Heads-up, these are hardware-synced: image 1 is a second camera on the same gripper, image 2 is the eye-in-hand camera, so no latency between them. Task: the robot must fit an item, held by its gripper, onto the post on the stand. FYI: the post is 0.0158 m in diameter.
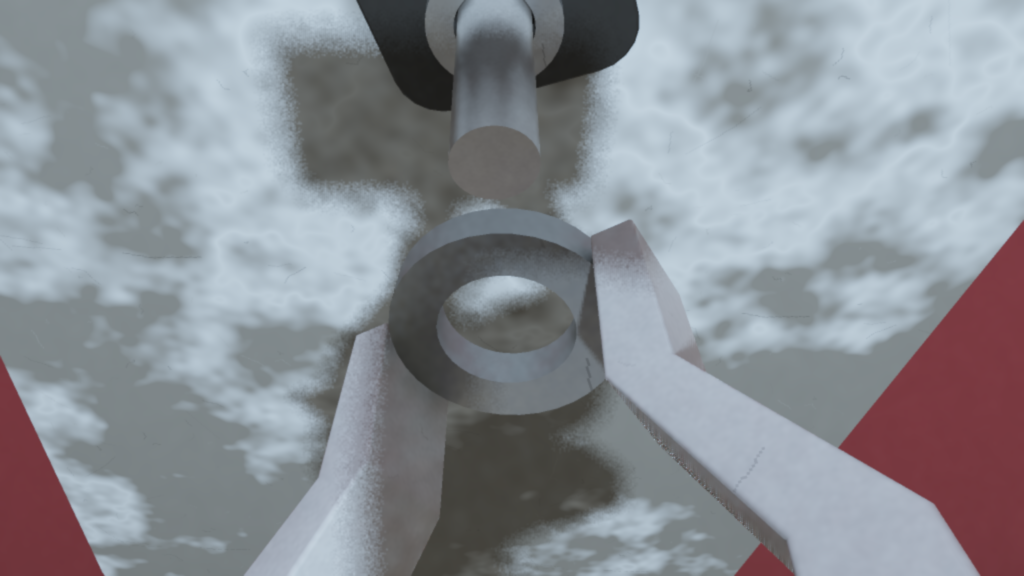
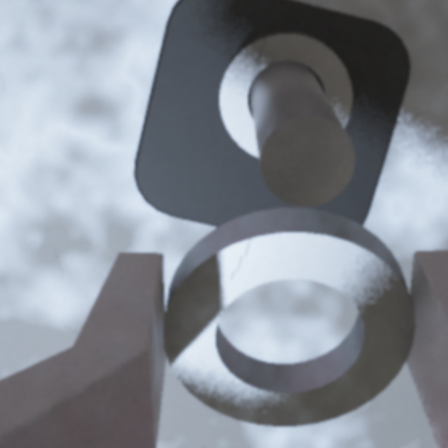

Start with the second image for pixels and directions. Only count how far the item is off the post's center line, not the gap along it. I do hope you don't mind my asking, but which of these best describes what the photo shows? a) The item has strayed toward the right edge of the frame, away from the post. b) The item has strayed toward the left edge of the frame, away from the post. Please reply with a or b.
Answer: b
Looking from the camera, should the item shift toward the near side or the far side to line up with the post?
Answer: Near side
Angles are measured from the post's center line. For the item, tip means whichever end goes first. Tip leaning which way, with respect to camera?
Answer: Toward the camera.
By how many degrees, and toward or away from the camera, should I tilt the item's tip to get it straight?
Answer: 9 degrees, away from the camera.
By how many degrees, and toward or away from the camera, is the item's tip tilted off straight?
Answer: 9 degrees, toward the camera.
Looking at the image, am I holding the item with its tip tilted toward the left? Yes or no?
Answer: No
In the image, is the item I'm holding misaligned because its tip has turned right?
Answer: Yes
